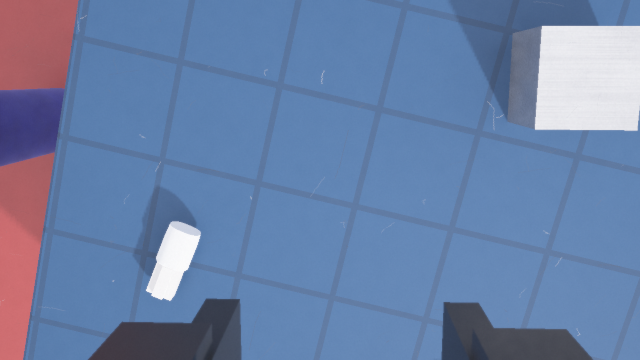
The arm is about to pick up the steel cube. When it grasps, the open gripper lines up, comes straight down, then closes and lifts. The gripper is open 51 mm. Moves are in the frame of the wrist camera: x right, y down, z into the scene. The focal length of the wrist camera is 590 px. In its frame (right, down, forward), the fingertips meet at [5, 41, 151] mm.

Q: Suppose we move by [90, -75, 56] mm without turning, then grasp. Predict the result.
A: The fingers miss it, and close on air.
